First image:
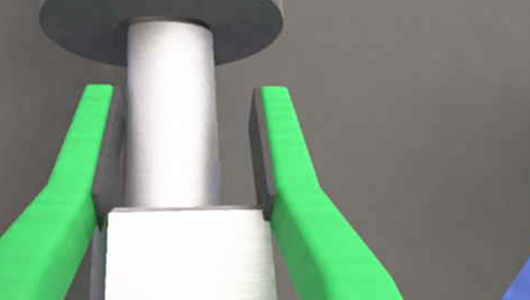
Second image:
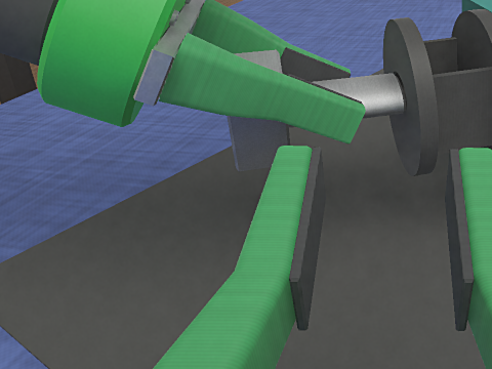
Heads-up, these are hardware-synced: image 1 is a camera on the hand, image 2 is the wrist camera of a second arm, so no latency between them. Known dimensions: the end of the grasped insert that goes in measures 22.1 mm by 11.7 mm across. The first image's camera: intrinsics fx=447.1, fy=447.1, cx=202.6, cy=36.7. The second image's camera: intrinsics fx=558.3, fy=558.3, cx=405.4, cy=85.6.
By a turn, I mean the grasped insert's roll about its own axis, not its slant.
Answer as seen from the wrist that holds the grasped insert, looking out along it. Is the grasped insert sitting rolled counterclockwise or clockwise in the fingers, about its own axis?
Clockwise

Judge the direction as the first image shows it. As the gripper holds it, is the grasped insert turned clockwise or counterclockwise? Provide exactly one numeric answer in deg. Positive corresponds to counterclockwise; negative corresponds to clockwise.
-16
